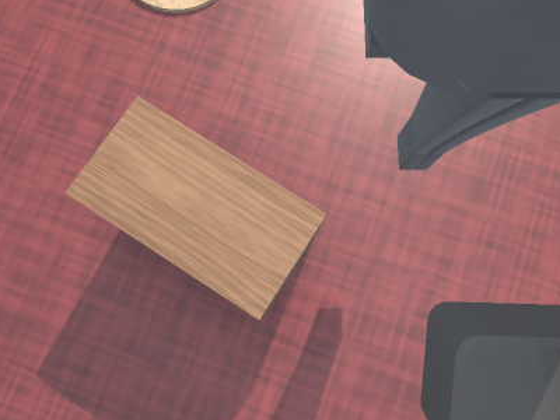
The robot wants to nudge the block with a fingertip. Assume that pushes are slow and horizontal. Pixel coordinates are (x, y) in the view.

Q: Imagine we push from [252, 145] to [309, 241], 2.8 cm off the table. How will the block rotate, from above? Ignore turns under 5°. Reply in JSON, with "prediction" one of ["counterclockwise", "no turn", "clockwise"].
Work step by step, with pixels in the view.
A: In the view, it goes mostly down.
The center of mass is at [208, 219]. Projected to the push's height, it's at [212, 224].
The push's line passes right of the center of mass.
Pushing down, right of the center of mass, turns it clockwise.
Answer: {"prediction": "clockwise"}
